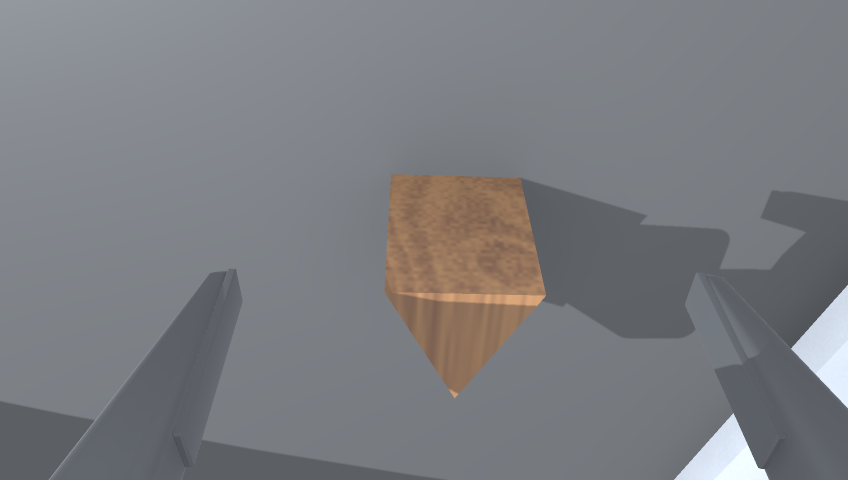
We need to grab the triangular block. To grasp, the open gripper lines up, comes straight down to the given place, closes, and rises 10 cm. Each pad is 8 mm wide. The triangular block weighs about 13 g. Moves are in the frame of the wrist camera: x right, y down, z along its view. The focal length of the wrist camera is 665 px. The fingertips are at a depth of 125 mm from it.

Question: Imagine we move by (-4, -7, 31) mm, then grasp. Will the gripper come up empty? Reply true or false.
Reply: false
